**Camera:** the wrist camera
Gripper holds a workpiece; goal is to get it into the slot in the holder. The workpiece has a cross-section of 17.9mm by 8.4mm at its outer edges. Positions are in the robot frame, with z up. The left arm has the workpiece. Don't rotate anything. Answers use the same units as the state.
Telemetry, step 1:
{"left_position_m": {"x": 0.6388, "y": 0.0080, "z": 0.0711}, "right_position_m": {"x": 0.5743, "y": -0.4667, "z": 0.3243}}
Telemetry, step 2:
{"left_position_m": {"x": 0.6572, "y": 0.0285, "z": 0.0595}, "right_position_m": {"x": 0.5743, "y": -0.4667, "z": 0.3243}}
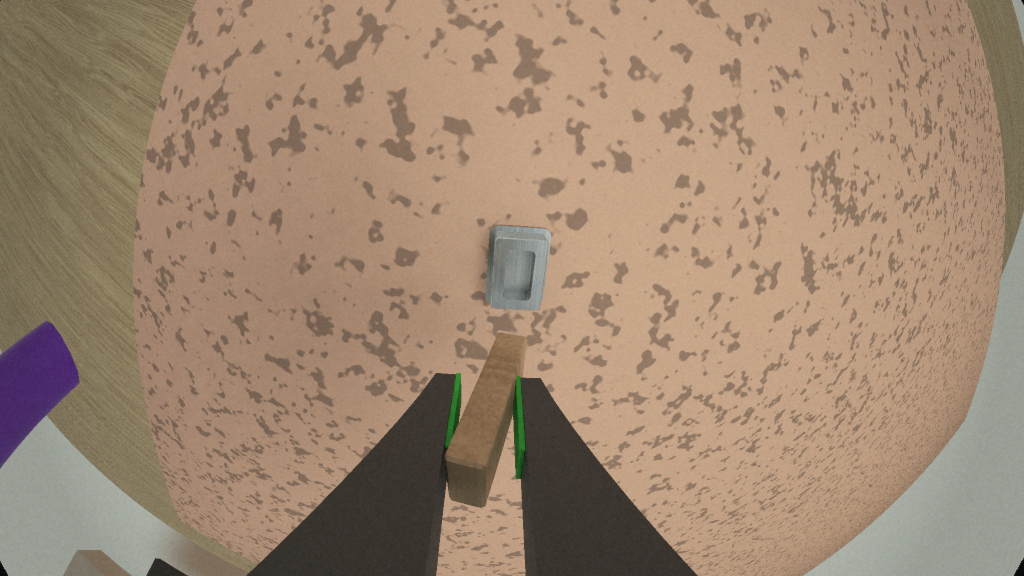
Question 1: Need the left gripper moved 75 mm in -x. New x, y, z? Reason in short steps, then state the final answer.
Now at {"x": 0.6572, "y": 0.0285, "z": 0.0595}
Move by {"x": -0.0750, "y": 0.0000, "z": 0.0000}
x: 0.6572 - 0.0750 = 0.5822
y: 0.0285 + 0.0000 = 0.0285
z: 0.0595 + 0.0000 = 0.0595
Answer: {"x": 0.5822, "y": 0.0285, "z": 0.0595}
